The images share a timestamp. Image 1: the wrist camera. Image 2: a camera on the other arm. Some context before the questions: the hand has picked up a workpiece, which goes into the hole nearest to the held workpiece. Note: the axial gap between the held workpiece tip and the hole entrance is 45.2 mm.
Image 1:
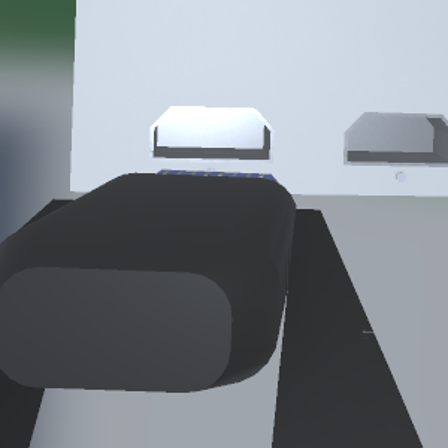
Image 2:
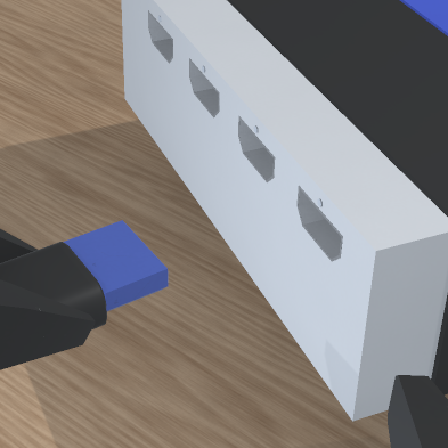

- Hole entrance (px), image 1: (212,135)
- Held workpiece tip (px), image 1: (215,202)
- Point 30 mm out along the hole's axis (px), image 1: (216,158)
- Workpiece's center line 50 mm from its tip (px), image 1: (126,312)
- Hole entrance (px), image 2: (318,226)
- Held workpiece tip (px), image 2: (145,257)
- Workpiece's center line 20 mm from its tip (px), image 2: (67,288)
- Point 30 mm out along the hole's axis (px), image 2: (205,254)
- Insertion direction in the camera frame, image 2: [0.93, -0.21, 0.31]
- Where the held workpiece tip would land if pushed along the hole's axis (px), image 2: (320,215)
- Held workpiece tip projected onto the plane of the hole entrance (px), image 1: (210,155)

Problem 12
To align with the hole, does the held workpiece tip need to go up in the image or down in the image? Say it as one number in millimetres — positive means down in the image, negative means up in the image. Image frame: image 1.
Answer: -3.8

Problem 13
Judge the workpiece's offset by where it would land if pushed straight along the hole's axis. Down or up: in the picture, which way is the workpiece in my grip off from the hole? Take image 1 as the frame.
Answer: down

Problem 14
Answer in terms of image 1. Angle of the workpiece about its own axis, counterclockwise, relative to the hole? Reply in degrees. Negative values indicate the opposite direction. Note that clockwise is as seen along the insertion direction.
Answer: 0

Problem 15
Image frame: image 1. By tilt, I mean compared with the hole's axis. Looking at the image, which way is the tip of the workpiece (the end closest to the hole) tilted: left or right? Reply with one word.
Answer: right

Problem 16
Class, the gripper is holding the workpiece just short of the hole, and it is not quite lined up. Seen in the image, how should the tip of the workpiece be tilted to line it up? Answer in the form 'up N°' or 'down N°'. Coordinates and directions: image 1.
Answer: up 2°
